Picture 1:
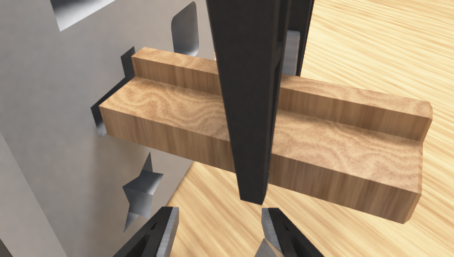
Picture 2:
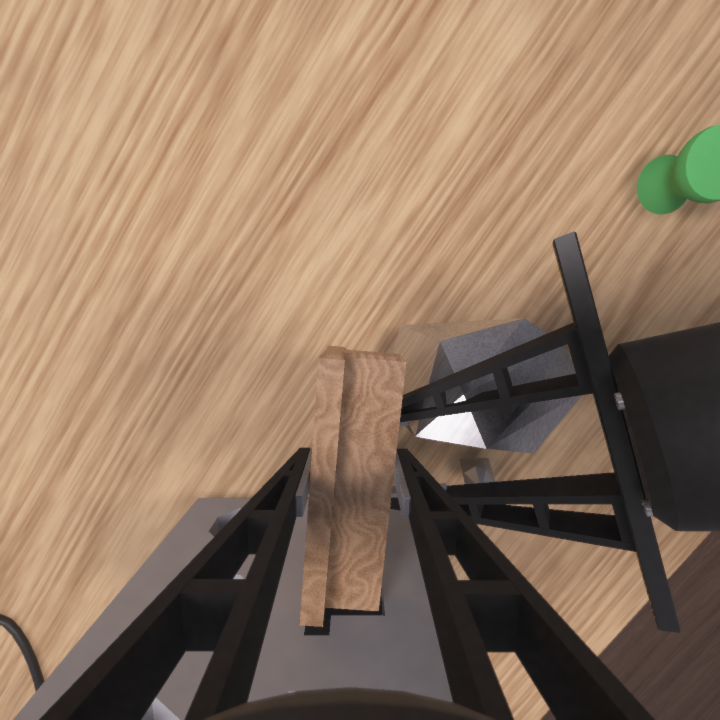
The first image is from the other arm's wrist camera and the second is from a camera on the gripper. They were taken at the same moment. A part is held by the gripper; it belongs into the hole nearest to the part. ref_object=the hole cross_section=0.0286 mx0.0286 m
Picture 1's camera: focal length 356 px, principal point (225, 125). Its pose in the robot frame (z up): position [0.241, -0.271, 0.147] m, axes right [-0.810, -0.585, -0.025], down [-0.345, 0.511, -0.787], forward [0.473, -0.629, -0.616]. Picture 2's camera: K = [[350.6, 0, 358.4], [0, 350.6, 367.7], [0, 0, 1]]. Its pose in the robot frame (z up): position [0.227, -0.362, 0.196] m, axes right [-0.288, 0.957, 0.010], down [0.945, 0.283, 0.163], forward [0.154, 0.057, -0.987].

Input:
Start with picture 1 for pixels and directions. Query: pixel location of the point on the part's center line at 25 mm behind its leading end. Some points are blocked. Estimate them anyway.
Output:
(187, 113)

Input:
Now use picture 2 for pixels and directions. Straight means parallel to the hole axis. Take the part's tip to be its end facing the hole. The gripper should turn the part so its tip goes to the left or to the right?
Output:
So the tip goes to the right.

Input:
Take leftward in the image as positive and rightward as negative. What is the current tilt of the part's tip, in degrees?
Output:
4.3°

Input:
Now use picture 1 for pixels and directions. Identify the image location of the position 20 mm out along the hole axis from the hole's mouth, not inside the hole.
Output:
(170, 110)

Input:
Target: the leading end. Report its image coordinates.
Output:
(125, 98)

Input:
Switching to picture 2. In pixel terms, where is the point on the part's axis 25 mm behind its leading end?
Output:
(346, 539)

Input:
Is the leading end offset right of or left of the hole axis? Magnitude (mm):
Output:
2.0 mm left

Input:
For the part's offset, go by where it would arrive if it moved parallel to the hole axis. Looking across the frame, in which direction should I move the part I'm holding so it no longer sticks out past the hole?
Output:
To the right.

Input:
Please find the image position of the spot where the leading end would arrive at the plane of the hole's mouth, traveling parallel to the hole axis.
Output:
(341, 600)

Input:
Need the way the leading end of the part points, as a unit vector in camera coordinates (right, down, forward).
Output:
[-0.09, 0.98, 0.16]

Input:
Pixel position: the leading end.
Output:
(341, 598)

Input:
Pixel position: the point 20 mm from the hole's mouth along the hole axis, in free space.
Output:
(346, 554)

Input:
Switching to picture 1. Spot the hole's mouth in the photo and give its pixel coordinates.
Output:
(120, 100)

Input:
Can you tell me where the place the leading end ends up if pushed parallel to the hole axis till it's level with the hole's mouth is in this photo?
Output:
(123, 97)

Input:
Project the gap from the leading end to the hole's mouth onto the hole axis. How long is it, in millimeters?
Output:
1.1 mm

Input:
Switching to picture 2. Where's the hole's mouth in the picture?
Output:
(346, 601)

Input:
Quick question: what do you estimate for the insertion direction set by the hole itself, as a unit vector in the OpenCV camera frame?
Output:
[-0.01, 0.99, 0.16]

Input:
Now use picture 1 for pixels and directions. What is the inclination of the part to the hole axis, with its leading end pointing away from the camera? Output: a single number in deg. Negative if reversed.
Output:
3.3

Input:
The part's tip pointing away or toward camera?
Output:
away
